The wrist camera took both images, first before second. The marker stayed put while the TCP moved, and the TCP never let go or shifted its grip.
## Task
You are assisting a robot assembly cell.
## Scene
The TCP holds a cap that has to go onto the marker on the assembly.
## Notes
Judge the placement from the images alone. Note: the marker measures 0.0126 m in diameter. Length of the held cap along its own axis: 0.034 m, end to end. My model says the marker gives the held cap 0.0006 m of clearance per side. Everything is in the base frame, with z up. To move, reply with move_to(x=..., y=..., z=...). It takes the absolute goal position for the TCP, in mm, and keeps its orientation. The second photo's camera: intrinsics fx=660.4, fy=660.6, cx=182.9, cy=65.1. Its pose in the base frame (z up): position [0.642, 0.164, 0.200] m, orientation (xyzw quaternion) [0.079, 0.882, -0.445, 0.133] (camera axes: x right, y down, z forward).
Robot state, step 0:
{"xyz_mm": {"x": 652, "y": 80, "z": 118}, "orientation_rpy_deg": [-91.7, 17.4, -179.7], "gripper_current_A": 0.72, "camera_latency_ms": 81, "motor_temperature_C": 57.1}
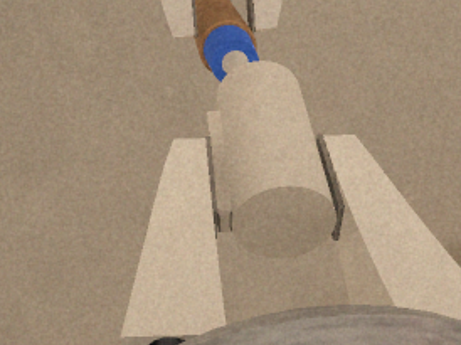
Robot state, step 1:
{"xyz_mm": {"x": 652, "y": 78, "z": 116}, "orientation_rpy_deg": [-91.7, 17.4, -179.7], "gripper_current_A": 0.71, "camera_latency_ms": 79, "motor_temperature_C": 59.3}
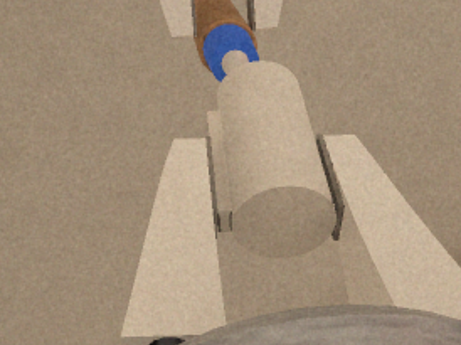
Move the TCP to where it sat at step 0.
move_to(x=652, y=80, z=118)
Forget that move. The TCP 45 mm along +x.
move_to(x=697, y=78, z=116)
